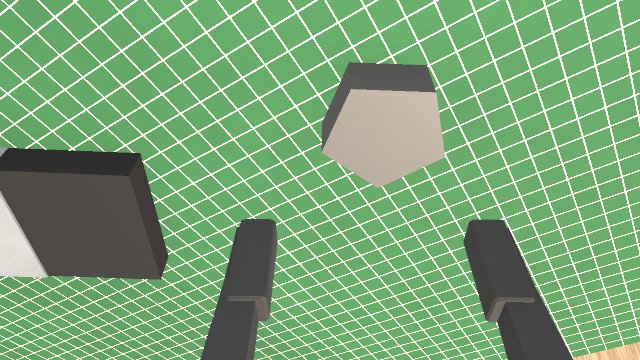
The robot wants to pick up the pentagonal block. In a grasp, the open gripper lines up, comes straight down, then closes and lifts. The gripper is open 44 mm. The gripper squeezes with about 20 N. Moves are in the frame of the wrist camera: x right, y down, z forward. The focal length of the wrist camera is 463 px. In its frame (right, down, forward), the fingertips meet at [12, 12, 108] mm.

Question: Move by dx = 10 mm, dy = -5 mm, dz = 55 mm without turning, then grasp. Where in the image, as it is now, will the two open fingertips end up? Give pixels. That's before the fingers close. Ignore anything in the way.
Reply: [319, 198] and [444, 198]

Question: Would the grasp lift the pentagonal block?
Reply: No

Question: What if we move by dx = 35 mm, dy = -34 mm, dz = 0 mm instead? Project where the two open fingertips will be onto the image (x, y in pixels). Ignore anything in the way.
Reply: [427, 88] and [616, 87]

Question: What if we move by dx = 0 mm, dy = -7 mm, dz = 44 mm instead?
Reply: [289, 195] and [423, 195]
